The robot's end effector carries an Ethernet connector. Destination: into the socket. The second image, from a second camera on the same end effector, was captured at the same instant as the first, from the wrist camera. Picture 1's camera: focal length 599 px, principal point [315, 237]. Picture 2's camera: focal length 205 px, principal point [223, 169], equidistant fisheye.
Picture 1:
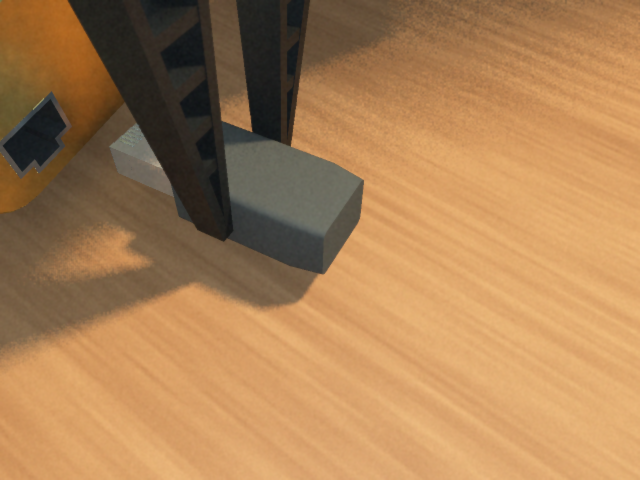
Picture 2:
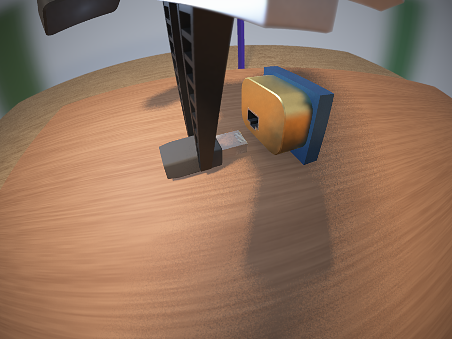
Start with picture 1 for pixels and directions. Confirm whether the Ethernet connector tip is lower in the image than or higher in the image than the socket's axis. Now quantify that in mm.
6 mm higher

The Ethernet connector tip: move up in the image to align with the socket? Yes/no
no

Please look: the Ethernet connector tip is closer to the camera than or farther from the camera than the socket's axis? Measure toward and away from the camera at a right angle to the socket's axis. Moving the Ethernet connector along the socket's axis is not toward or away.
farther

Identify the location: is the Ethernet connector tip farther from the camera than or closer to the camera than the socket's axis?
farther

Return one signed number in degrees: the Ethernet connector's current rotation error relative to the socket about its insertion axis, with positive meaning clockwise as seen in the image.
8

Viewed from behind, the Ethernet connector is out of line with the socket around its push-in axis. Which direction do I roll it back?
Counterclockwise

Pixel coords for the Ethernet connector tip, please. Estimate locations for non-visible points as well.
[133, 141]

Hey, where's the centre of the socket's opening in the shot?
[36, 135]

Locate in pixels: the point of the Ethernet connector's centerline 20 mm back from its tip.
[221, 177]

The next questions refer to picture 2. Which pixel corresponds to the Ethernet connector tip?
[242, 140]

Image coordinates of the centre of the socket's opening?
[252, 118]

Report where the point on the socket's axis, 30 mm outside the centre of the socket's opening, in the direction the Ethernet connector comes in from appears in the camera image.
[204, 129]

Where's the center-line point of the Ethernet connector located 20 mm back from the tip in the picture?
[208, 150]

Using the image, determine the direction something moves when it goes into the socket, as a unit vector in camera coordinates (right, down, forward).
[0.93, -0.28, 0.24]

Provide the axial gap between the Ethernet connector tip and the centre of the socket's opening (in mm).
12

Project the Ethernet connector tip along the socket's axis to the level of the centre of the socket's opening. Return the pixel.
[260, 136]

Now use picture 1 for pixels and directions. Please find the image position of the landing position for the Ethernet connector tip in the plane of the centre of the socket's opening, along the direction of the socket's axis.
[86, 122]

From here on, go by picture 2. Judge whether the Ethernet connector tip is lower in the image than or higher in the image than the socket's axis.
lower
